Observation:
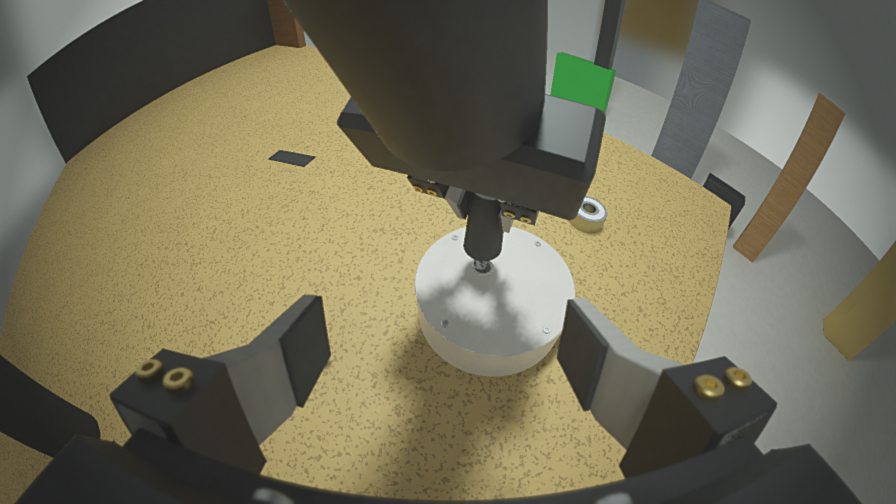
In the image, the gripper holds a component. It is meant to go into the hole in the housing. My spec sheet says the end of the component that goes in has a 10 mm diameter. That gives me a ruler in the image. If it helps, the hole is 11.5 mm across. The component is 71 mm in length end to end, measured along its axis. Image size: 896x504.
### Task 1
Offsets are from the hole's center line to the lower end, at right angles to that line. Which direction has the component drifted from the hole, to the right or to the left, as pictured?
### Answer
It has drifted to the left.

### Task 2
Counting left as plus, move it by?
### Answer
-2.6 mm

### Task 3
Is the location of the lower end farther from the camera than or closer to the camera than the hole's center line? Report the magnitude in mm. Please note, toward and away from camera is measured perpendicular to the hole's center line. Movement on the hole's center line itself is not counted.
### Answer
Farther, 0.5 mm

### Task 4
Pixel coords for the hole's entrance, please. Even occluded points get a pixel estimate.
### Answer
(483, 266)

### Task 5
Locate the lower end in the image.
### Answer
(480, 264)

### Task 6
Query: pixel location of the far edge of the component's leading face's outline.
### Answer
(480, 259)

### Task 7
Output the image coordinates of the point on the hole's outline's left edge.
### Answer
(475, 265)

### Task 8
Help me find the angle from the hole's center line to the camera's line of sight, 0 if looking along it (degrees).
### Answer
39 deg

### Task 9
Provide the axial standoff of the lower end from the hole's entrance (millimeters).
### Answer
0.9 mm

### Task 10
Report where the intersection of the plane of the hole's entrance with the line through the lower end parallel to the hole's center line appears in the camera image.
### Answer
(479, 265)

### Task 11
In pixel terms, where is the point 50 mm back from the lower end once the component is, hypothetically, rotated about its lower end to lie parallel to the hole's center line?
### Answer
(486, 214)

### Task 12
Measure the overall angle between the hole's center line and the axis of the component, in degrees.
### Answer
1 deg
